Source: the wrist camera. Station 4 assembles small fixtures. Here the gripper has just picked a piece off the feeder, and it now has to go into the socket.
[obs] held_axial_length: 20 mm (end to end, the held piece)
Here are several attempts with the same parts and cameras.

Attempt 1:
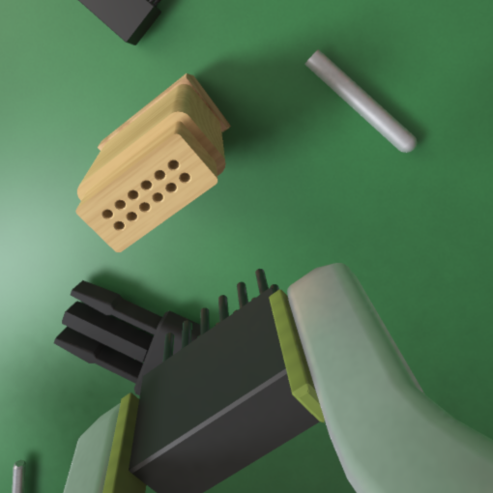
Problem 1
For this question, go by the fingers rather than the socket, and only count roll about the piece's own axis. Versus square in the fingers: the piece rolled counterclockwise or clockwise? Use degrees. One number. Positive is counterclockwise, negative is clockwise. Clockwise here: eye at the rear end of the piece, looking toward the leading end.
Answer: 0
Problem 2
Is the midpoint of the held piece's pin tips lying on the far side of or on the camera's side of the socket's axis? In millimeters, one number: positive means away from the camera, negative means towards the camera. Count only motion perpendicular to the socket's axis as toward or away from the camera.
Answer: 5.1
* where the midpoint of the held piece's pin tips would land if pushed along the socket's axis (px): [216, 224]

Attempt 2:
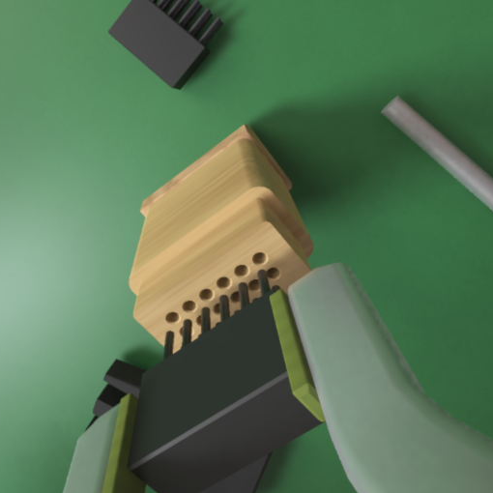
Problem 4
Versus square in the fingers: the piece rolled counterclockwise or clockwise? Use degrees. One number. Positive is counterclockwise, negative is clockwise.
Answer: -1
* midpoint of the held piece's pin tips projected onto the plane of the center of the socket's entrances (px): [221, 296]

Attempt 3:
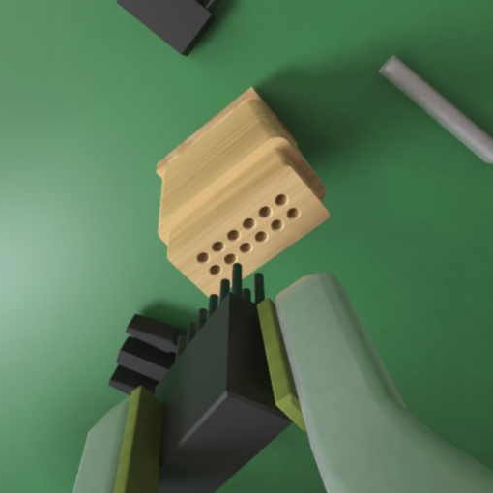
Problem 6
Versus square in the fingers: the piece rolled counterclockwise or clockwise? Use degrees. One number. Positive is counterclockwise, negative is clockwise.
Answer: 23
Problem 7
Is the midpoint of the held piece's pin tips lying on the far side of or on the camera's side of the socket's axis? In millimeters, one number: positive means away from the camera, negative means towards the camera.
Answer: 3.0
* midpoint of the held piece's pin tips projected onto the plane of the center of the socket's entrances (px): [212, 257]

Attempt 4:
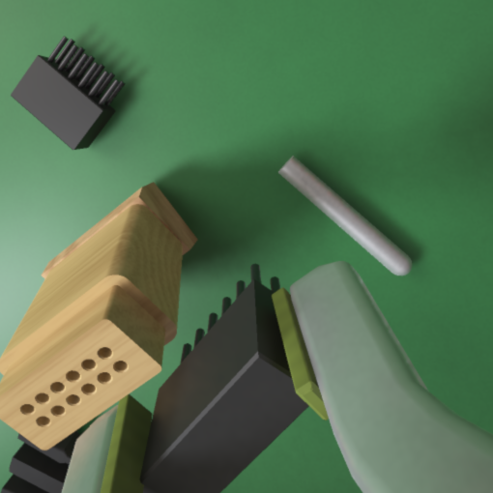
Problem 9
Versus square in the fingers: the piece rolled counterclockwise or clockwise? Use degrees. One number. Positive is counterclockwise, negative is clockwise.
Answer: 15
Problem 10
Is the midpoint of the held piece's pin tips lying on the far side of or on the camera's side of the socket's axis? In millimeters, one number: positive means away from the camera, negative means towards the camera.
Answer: -18.1
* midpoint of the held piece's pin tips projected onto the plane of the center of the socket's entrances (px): [229, 312]

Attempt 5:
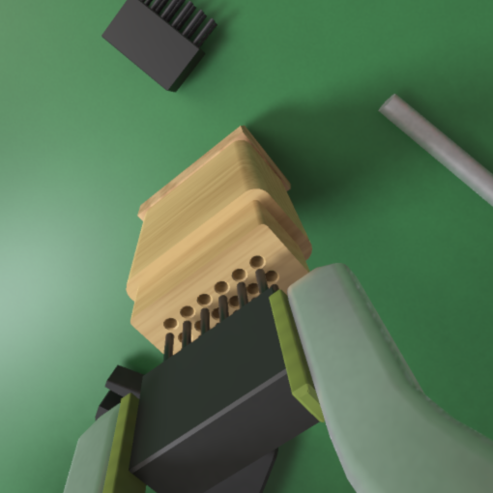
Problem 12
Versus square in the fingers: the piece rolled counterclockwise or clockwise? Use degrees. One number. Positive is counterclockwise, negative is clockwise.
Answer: 0
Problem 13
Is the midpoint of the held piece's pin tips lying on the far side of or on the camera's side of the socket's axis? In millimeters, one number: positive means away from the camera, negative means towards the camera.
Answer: 0.0
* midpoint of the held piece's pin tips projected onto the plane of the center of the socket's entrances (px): [220, 301]

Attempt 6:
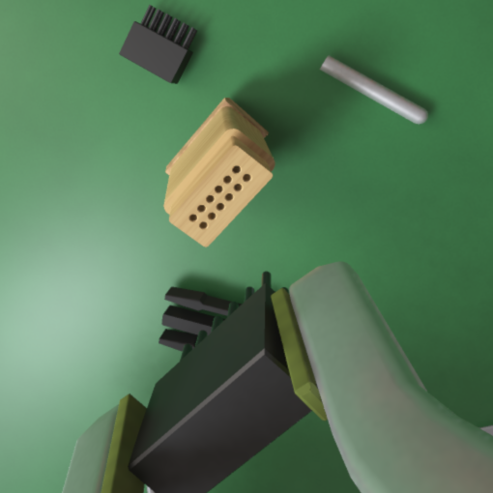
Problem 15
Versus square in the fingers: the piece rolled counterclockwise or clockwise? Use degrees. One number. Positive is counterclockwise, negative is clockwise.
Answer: 9
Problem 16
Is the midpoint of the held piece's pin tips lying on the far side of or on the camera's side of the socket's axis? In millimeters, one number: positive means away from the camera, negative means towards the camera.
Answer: -2.2
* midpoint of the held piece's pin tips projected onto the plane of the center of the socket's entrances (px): [220, 190]

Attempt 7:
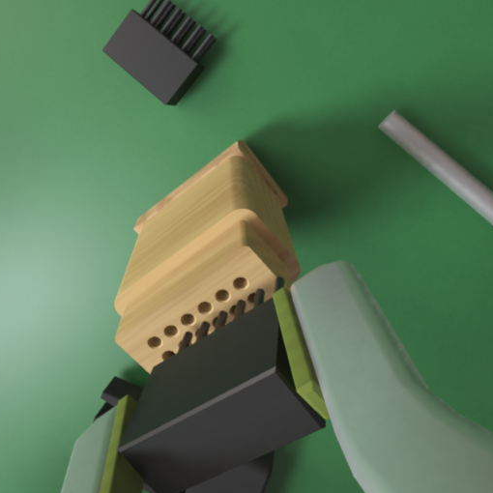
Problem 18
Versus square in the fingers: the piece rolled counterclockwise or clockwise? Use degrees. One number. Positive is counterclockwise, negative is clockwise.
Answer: -1
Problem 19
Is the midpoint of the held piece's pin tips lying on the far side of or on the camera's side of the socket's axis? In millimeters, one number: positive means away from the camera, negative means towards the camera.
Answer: -2.5
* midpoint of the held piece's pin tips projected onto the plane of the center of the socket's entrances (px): [238, 308]
